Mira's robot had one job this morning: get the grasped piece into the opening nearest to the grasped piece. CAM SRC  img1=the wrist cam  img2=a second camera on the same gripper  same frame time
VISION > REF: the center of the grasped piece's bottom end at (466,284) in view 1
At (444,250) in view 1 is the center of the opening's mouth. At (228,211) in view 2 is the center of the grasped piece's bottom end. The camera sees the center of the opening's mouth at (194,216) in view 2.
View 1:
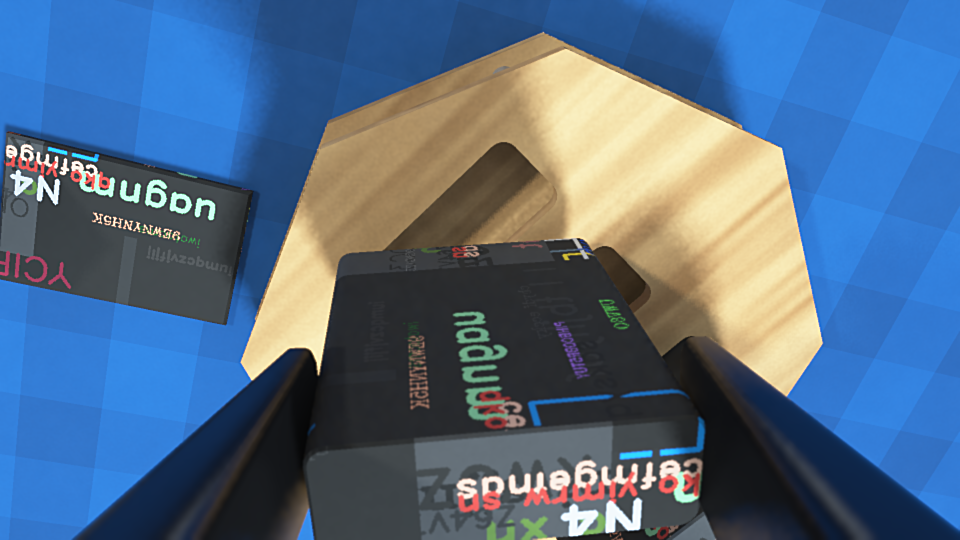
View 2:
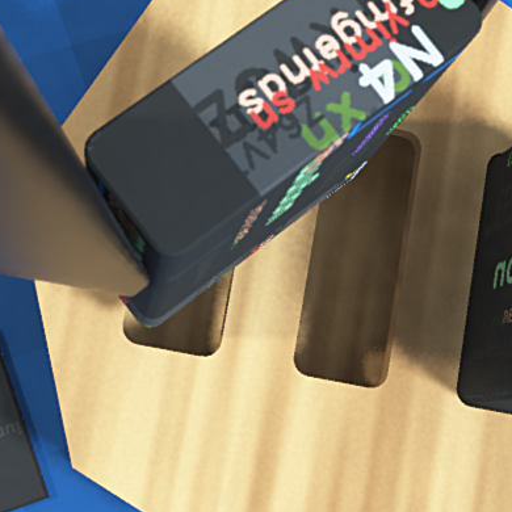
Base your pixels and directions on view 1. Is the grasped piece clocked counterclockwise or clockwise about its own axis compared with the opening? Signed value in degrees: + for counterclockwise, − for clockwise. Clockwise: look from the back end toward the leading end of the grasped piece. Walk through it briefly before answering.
Across its leading end, its midline runs from (341,293) to (588,276)
Matched to the opening, that would run from (380,363) to (558,199)
So it's rolled about 42° clockwise
So: -42
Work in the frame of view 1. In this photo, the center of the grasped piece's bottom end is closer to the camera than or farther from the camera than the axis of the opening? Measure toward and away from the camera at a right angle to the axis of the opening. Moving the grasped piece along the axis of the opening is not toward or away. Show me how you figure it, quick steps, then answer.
View 1: leading end at (466,284), opening at (444,250)
View 2: leading end at (228,211), opening at (194,216)
Let g be the gap along the axis, d the offset away from view 1's camera, and s the offset to the right in view 1
s ≈ 2.6 mm
In view 1 it looks 6.5 mm out along the axis: 0.39 g + 0.92 d - 0.02 s = 6.5
In view 2 it looks 4.4 mm across the axis (right is positive): 0.95 d + 0.32 s = 4.4
Solving: g = 7.9 mm, d = 3.8 mm
So: Farther
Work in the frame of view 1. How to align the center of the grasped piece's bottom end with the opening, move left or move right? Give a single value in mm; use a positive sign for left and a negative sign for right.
2.6
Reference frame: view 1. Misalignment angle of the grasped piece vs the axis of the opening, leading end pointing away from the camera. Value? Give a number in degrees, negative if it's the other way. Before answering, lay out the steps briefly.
Leading end at (466,284)
50 mm back along its center line: (504,460)
If it were straight, that would be at (507,471)
The difference has a component of 10.9 px closer to the camera
At about 6.96 px/mm, that's 10.9 / 6.96 = 1.6 mm
Its back end leans asin(1.6 / 50) = 2° that way, so its leading end points farther from the camera
So: 2
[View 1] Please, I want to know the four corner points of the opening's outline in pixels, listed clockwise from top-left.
(328,302), (504,135), (563,197), (391,354)
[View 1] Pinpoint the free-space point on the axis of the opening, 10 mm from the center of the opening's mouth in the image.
(448,273)
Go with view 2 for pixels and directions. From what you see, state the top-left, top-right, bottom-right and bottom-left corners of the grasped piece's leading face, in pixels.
(86,256), (305,96), (363,169), (147,334)
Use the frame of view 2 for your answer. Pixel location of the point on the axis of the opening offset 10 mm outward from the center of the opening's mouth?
(201,202)
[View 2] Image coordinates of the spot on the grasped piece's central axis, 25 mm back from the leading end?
(251,165)
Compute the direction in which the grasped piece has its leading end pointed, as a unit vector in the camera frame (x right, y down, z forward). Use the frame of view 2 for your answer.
[-0.15, 0.15, 0.98]
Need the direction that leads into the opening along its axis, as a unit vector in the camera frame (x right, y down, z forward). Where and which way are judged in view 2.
[-0.17, 0.13, 0.98]
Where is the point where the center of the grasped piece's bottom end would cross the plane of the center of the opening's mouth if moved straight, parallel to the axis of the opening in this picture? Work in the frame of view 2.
(222,222)
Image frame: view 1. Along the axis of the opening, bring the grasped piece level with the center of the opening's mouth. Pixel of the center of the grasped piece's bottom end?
(462,266)
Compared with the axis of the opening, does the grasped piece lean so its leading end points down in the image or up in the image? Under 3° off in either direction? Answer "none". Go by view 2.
none
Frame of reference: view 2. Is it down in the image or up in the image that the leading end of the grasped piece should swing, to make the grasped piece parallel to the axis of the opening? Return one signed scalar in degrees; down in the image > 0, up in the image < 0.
-1
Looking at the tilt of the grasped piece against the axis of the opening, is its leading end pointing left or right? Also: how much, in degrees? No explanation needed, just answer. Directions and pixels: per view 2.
1° right
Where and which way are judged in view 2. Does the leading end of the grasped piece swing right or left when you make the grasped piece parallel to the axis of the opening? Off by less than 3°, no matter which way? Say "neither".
neither
